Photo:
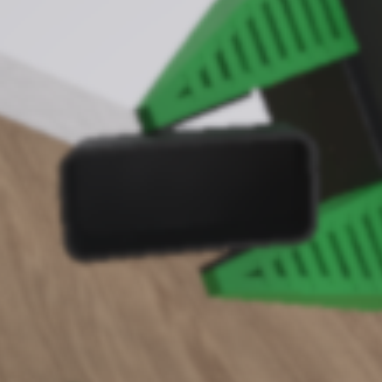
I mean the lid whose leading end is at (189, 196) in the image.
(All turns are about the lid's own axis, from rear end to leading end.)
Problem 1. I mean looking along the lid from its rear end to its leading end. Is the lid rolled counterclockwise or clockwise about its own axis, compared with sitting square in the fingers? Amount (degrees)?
Counterclockwise, 19°
